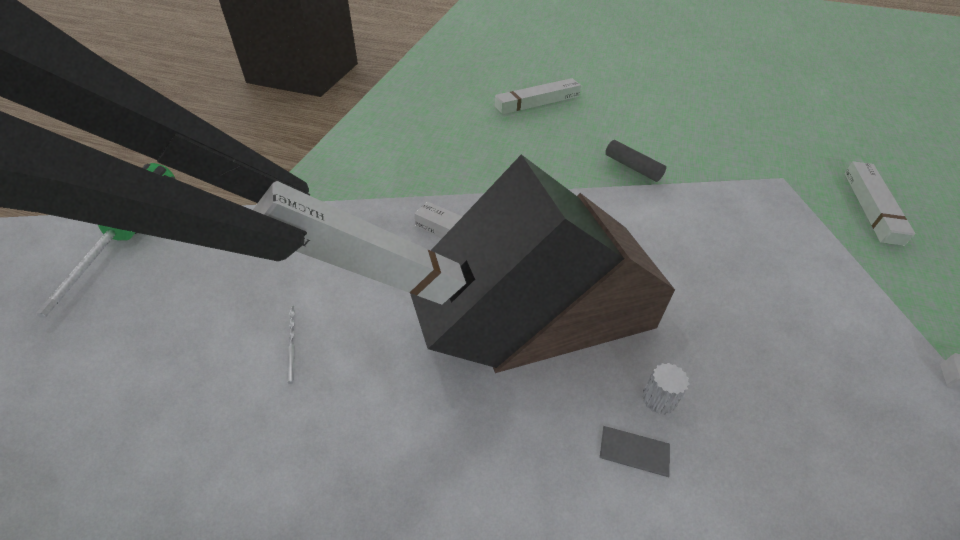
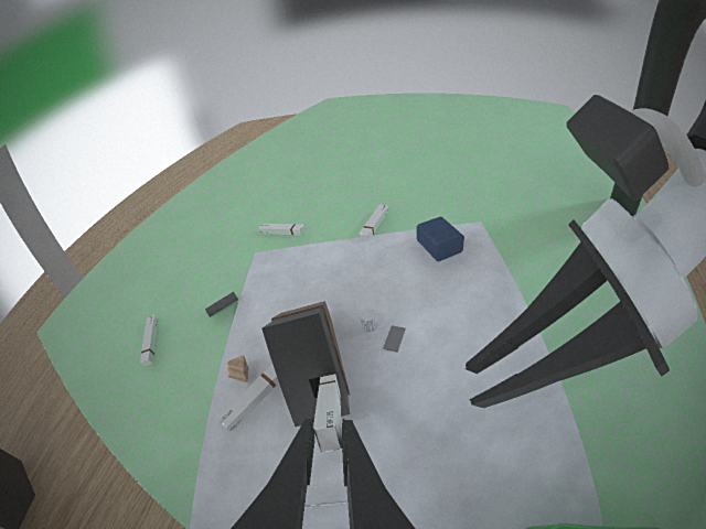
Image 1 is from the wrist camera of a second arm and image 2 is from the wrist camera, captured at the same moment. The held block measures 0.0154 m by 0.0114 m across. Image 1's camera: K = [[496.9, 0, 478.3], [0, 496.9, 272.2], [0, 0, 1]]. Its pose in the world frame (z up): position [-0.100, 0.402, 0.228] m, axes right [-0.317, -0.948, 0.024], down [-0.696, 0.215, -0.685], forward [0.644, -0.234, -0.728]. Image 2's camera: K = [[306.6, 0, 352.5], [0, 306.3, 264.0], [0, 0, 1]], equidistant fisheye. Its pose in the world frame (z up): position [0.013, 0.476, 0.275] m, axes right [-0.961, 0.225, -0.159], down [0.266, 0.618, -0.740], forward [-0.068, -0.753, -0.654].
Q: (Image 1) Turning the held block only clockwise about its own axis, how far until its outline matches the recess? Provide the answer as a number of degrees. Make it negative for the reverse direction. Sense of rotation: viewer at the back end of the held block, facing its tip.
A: -4
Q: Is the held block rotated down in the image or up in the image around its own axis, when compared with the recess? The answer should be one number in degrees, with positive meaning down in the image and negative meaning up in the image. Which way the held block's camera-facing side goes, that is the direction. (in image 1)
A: 4
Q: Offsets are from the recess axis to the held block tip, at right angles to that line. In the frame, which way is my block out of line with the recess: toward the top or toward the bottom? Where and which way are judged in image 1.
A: bottom
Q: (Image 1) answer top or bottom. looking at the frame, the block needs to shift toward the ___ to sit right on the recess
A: top
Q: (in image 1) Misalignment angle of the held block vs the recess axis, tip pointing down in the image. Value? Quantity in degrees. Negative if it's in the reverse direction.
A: 0
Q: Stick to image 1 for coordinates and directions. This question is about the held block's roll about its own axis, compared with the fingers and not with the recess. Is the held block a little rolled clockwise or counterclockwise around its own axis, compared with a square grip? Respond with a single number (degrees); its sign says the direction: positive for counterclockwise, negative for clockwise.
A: 14
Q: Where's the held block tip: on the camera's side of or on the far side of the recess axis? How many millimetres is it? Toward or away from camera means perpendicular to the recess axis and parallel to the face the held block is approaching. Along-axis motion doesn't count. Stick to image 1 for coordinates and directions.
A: camera's side, 11 mm
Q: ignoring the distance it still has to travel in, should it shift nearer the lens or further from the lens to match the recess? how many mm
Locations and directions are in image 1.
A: further from the lens, 11 mm
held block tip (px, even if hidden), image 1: (452, 284)
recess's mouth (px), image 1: (459, 281)
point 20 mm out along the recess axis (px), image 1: (426, 268)
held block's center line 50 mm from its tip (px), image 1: (354, 244)
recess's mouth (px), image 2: (319, 387)
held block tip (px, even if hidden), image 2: (330, 384)
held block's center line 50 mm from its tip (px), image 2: (329, 411)
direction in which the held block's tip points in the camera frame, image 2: [-0.06, 0.05, 1.00]
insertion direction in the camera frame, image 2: [-0.06, 0.05, 1.00]
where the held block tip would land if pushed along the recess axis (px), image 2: (330, 379)
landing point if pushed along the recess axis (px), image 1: (471, 292)
